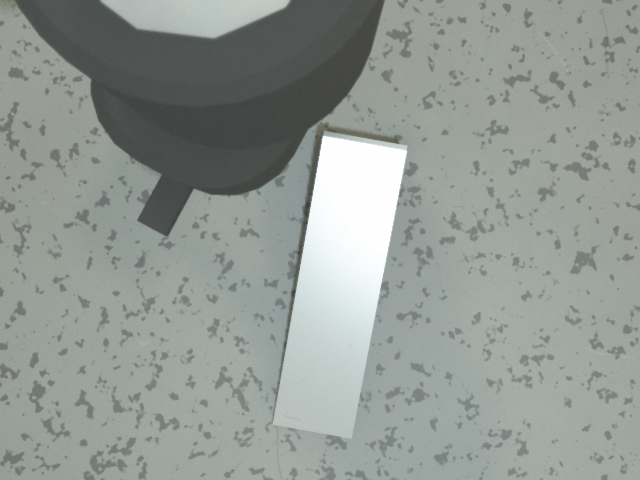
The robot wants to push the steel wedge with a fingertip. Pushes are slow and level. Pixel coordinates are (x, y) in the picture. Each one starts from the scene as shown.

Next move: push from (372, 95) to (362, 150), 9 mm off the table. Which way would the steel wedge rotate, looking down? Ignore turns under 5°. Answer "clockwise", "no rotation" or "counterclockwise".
no rotation

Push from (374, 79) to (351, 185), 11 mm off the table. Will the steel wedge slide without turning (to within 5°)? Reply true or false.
true

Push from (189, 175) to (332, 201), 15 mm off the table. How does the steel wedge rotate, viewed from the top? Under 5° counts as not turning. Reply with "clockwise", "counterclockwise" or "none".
clockwise

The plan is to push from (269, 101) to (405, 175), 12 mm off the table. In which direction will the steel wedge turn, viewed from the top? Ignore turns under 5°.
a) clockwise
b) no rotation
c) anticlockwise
a

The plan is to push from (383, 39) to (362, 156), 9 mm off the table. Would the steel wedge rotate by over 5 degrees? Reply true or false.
false

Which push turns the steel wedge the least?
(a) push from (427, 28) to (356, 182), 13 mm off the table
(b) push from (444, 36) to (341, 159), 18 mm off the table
(a)

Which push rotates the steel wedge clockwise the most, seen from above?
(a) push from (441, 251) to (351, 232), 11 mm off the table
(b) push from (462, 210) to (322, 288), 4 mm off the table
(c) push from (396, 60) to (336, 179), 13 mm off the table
(b)
